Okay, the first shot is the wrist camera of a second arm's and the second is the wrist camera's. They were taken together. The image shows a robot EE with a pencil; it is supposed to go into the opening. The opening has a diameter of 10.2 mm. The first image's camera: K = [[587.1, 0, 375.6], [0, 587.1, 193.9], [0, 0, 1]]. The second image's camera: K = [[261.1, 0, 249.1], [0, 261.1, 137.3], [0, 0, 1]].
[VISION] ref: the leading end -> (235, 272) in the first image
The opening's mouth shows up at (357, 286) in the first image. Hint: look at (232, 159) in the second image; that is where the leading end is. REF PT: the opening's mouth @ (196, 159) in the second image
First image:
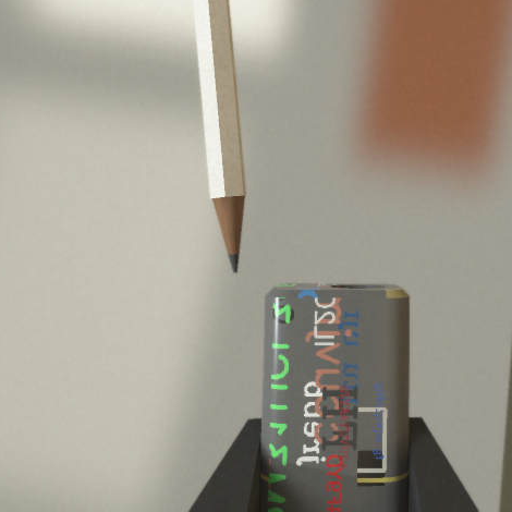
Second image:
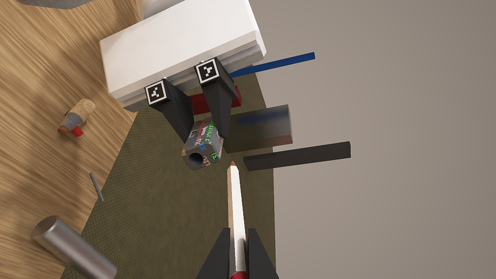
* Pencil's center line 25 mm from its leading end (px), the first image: (224, 145)
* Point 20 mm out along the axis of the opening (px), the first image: (359, 176)
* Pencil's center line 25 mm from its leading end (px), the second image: (233, 178)
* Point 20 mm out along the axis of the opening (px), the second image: (190, 175)
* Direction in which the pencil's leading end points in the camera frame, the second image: [-0.09, -0.37, 0.92]
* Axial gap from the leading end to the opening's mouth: 1.8 mm
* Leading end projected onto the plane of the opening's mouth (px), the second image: (232, 158)
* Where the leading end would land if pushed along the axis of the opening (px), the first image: (235, 282)
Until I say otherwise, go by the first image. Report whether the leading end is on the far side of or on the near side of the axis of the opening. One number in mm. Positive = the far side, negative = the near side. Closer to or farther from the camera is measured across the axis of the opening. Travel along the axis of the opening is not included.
+10.9
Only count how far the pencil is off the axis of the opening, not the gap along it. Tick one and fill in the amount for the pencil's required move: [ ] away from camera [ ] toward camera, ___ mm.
Toward camera, 10.9 mm
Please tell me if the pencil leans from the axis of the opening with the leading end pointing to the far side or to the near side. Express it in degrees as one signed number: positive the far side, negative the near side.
+3
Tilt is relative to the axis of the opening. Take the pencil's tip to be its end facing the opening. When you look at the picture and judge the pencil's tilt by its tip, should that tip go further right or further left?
The tip should go further left.
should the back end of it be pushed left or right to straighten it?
right
